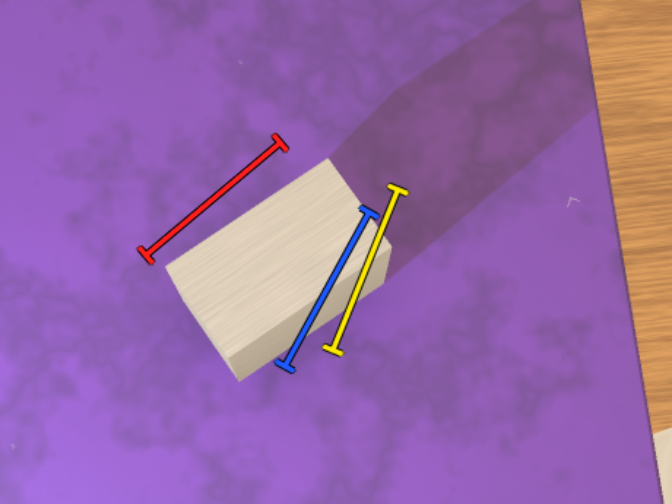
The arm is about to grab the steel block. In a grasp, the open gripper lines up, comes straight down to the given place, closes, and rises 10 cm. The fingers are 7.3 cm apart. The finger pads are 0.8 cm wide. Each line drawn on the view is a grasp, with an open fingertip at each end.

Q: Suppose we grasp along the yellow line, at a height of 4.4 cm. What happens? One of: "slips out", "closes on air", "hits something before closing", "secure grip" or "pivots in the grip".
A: slips out
